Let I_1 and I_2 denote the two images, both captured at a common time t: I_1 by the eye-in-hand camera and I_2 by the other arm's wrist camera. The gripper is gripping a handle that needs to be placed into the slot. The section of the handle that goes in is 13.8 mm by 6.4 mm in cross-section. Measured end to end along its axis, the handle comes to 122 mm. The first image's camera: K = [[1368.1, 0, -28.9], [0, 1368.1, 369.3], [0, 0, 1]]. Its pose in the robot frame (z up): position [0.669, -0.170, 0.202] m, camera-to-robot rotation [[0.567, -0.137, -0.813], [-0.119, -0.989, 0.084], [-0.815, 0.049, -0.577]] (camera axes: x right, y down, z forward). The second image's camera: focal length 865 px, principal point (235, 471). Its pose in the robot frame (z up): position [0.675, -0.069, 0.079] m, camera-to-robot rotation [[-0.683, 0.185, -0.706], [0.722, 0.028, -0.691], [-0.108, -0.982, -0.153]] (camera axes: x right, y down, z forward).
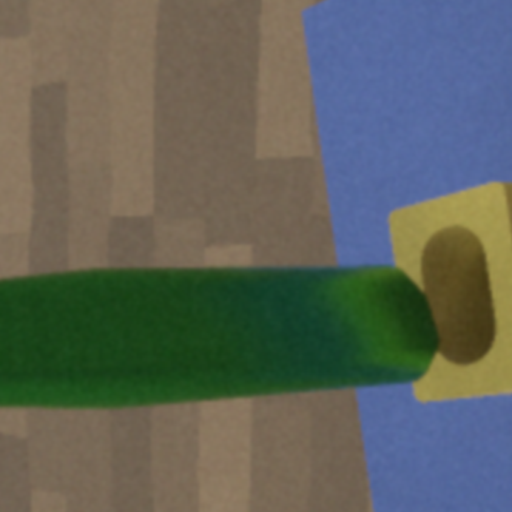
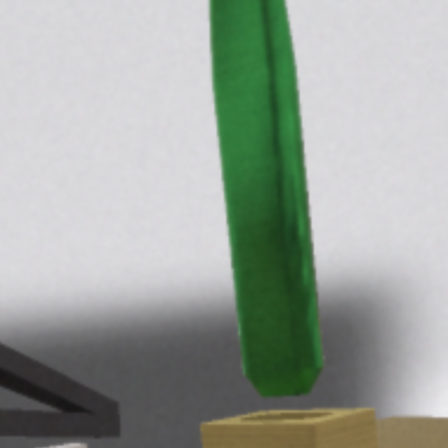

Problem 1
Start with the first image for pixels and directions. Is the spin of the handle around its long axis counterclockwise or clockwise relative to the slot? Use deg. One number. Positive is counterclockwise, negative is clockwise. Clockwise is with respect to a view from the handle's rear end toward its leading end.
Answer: 10
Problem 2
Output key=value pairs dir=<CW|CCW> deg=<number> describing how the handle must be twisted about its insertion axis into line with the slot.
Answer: dir=CW deg=10
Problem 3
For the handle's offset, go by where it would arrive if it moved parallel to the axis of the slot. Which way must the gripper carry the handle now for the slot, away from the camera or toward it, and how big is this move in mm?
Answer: Toward the camera, 3 mm.
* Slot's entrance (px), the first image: (457, 295)
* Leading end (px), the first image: (420, 322)
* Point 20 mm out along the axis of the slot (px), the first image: (341, 298)
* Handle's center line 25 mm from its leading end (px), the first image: (269, 330)
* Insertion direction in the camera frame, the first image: [0.82, -0.05, 0.58]
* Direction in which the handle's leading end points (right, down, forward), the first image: [0.82, -0.05, 0.58]
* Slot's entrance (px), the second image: (285, 416)
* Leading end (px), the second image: (285, 395)
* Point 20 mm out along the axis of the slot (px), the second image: (272, 282)
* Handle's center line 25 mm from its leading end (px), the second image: (269, 231)
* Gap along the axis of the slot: 3 mm
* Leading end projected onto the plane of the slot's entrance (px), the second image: (287, 413)
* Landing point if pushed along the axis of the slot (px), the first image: (435, 322)
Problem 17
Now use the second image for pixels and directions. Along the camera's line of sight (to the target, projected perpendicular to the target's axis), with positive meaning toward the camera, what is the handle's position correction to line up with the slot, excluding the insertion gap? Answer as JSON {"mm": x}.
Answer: {"mm": 4}
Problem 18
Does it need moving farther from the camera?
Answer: No.
